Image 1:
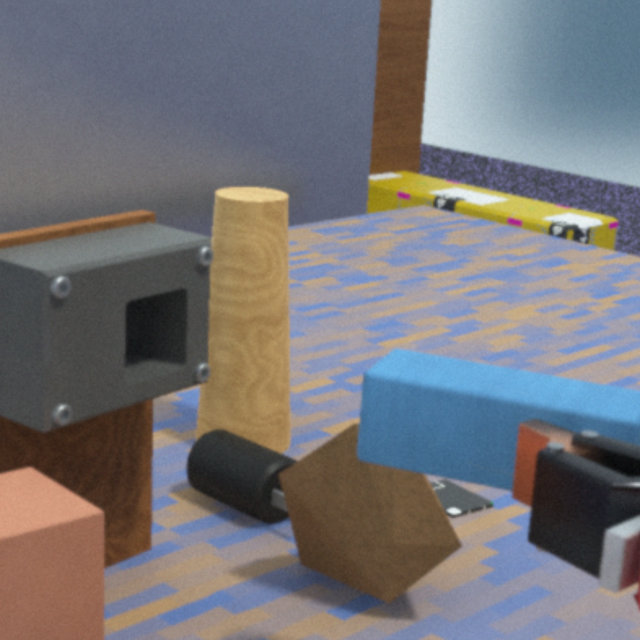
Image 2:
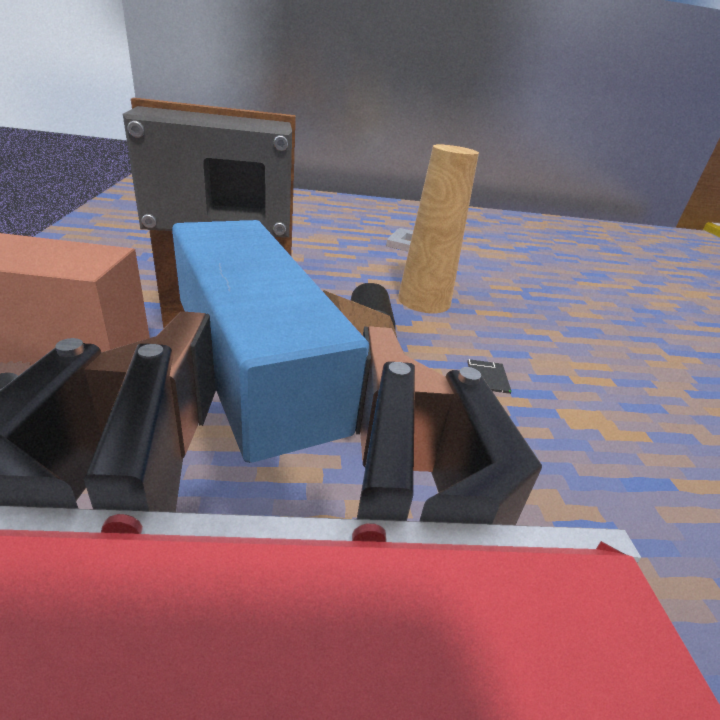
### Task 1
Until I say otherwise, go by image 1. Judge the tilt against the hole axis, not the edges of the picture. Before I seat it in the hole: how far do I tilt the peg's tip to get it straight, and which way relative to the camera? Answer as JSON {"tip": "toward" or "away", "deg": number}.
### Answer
{"tip": "away", "deg": 17}
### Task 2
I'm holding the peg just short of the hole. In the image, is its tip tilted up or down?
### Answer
Down
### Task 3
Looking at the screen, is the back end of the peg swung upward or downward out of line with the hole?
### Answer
upward
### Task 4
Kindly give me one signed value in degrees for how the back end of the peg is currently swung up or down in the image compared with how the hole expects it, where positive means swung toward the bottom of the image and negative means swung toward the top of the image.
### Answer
-6°
